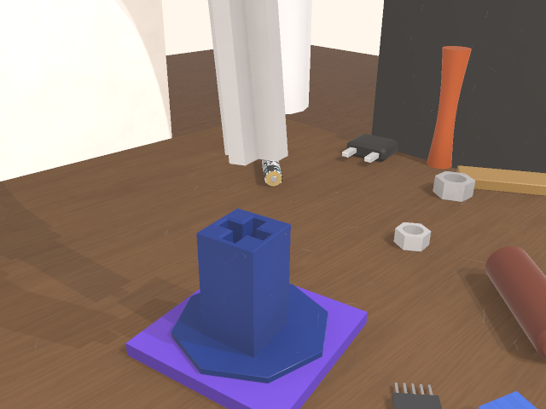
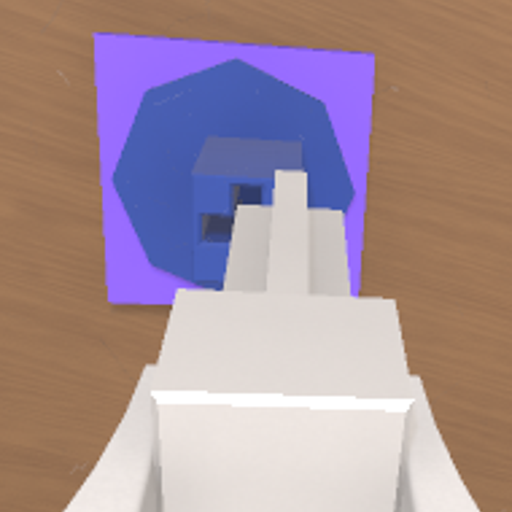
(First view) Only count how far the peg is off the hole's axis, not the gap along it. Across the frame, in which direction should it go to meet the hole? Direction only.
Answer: left
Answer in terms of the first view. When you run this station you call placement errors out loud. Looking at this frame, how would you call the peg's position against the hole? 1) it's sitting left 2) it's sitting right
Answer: 2
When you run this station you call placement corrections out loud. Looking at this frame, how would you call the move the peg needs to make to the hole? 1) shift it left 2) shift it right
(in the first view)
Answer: 1
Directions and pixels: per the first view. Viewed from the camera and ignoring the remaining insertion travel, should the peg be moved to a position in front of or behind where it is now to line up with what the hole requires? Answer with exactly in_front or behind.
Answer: behind
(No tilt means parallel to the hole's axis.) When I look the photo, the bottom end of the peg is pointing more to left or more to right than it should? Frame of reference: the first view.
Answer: right
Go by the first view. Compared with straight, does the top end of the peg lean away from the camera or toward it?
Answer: away
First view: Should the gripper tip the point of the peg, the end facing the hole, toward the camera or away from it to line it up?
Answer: Away from it
